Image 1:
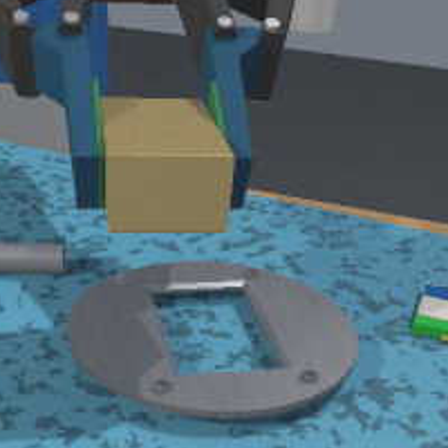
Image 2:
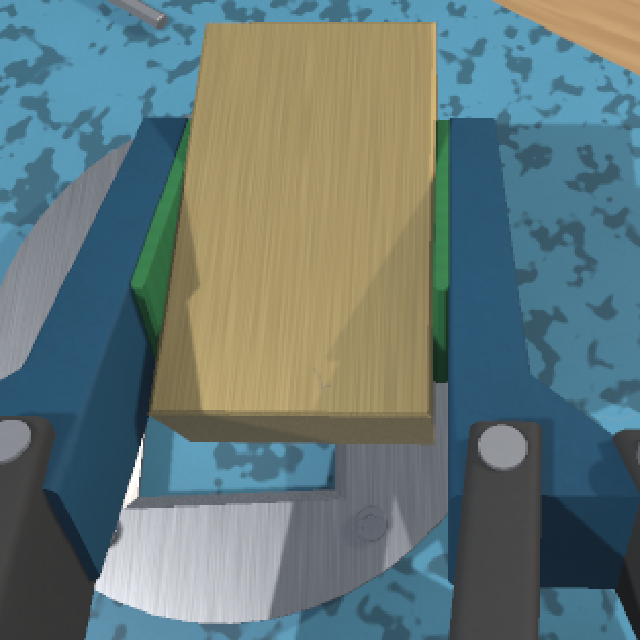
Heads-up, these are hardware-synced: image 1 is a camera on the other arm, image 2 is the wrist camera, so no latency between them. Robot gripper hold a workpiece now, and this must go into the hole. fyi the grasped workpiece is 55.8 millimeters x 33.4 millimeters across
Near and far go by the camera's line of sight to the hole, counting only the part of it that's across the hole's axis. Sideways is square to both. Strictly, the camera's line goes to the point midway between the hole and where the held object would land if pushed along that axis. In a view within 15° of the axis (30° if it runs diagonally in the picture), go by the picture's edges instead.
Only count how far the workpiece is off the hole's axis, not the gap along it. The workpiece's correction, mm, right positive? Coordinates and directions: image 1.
20.6 mm
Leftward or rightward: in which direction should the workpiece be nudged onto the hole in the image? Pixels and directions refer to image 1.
Rightward
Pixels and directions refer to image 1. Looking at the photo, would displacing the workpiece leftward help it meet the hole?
No
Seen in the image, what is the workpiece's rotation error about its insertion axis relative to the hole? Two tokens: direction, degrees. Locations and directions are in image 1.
clockwise 3
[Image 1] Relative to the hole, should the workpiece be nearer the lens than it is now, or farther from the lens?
Farther
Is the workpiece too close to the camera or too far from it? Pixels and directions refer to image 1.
Too close
